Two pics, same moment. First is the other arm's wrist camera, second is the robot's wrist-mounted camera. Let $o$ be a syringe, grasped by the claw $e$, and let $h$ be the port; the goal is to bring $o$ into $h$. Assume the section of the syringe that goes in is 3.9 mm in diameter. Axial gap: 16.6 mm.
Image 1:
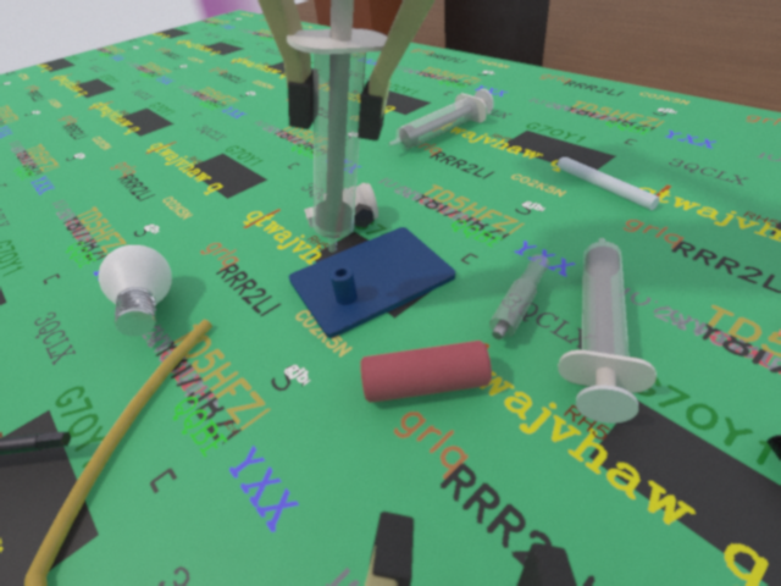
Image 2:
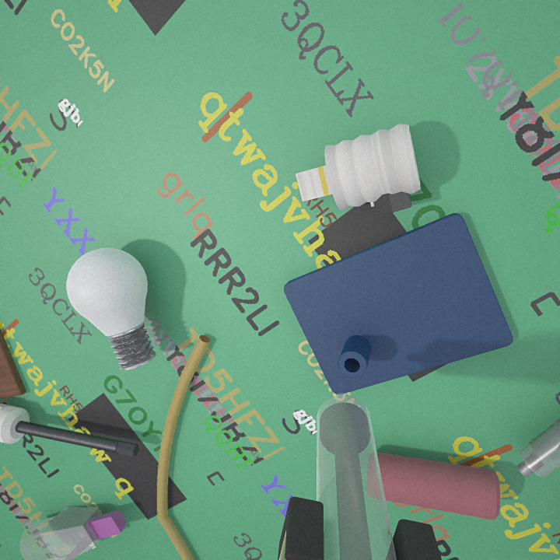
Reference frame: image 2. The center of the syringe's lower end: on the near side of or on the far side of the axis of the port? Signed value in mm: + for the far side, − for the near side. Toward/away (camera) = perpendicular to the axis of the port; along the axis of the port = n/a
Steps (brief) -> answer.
Image 2: tip at x=341, y=396, port at x=351, y=365
Image 1: tip at x=332, y=249, port at x=341, y=272
Let g be the gap along the axis, d the offset away from image 2's camera, and s the offset to the right in image 2
s ≈ -0.1 mm
In image 2 it looks 11.3 mm out along the axis: 0.46 g + 0.89 d = 11.3
In image 1 it looks 10.6 mm out along the axis: 0.78 g - 0.58 d - 0.24 s = 10.6
Solving: g = 16.6 mm, d = 4.1 mm
So: 4.1

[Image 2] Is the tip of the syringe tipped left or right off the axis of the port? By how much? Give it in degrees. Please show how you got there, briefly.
Tip at x=341, y=396
50 mm back along its center line: x=351, y=512
If it were straight, that would be at x=307, y=502
The difference has a component of 46.0 px right
At about 4.32 px/mm, that's 46.0 / 4.32 = 10.6 mm
Its tail end leans asin(10.6 / 50) = 12° that way, so its tip points left
So: Left, 12°
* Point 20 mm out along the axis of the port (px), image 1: x=333, y=238
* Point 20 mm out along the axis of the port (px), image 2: x=343, y=392
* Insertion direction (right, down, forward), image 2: [0.29, -0.27, 0.92]
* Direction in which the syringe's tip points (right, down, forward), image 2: [0.08, -0.30, 0.95]
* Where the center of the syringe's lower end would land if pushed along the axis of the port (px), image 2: x=348, y=374
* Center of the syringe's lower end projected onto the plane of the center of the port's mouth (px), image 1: x=338, y=278
